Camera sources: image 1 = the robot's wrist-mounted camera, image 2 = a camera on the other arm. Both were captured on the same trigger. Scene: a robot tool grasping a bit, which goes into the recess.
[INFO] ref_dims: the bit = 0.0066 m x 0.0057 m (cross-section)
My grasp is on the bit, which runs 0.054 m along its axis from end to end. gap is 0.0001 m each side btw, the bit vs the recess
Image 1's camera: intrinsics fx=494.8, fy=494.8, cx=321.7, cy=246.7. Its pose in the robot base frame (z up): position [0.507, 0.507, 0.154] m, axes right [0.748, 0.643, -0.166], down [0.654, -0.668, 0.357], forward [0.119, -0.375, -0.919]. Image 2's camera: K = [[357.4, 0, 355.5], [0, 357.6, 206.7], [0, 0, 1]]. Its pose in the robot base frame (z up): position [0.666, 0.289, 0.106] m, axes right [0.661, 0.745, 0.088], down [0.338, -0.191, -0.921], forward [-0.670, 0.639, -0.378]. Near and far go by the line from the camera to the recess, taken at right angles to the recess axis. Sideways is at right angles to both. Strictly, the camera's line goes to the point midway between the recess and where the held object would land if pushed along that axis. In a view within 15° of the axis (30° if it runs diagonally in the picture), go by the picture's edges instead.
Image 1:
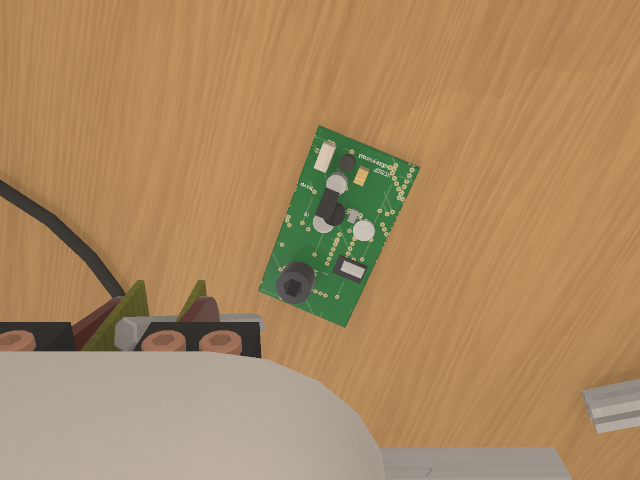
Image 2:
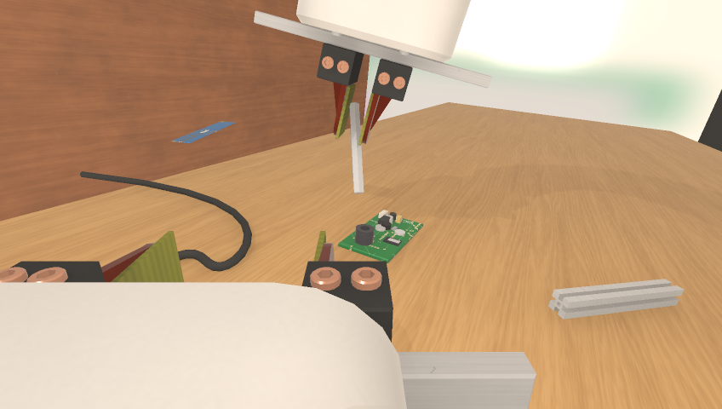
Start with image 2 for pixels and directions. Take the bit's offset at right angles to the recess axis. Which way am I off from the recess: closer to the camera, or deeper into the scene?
Closer to the camera.
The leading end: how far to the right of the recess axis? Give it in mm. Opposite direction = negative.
-6.0
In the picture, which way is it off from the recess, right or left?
left
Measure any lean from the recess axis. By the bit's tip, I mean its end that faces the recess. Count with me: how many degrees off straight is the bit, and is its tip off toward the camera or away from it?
27.4 degrees, toward the camera.
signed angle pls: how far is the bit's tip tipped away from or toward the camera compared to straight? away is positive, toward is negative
-27.4°
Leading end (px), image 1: (255, 324)
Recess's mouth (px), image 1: (293, 288)
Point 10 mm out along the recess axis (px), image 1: (286, 302)
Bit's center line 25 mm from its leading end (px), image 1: (208, 328)
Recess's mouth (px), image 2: (365, 228)
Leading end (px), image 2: (358, 193)
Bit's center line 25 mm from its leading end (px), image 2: (356, 151)
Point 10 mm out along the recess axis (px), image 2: (366, 213)
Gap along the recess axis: 22.6 mm
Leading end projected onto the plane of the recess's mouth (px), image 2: (355, 227)
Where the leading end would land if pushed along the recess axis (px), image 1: (275, 290)
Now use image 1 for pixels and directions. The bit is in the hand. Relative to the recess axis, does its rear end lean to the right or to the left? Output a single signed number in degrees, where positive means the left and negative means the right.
21.7
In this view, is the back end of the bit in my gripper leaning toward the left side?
Yes
